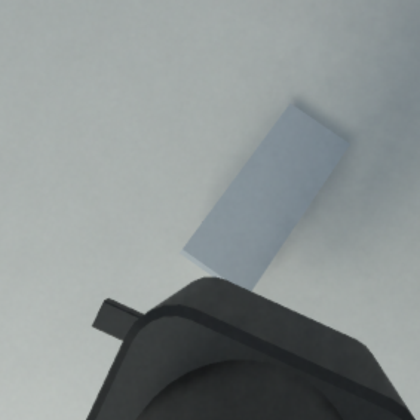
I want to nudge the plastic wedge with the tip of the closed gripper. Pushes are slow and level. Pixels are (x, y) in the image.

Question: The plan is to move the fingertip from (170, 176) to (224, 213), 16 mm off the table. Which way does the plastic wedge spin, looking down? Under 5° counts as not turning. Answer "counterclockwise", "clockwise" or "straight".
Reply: counterclockwise
